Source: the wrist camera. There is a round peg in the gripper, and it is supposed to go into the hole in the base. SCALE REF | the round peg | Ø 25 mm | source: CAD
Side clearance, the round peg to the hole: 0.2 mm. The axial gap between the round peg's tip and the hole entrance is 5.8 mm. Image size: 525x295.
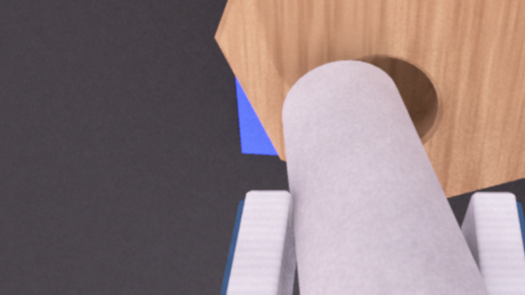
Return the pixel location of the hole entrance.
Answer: x=383, y=108

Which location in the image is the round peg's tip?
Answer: x=341, y=105

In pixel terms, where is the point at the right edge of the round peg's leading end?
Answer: x=387, y=104

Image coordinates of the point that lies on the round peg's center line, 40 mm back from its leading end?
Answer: x=383, y=261

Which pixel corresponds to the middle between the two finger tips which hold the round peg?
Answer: x=381, y=209

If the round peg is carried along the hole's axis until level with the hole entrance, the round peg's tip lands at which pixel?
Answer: x=344, y=92

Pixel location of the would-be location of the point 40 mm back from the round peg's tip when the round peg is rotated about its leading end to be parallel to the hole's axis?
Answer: x=308, y=251

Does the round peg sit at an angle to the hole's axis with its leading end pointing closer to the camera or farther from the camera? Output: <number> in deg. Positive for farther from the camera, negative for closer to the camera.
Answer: -3

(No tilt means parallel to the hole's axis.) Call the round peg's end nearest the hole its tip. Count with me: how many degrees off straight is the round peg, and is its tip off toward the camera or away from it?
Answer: 3 degrees, toward the camera.

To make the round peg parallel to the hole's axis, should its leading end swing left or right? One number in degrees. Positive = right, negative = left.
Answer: 16

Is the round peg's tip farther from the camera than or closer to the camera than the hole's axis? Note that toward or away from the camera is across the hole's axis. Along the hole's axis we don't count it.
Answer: Closer

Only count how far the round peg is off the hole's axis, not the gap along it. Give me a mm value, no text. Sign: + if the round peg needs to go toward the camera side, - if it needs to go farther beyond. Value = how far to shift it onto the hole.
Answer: -2.9
